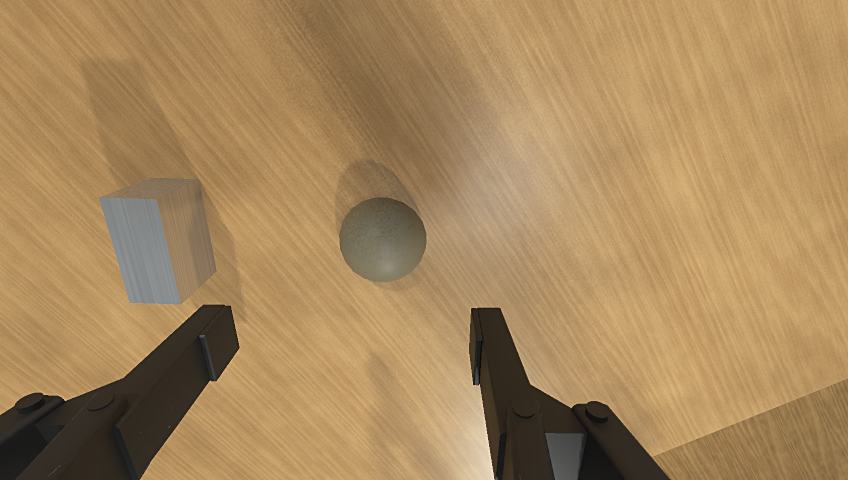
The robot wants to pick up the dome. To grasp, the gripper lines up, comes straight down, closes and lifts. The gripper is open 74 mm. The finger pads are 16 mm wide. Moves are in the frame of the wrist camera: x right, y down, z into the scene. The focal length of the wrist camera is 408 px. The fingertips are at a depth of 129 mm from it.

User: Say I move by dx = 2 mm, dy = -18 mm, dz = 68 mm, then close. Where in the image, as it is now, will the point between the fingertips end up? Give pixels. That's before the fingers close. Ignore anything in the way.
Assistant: (381, 260)

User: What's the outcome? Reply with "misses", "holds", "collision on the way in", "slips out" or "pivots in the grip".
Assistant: slips out
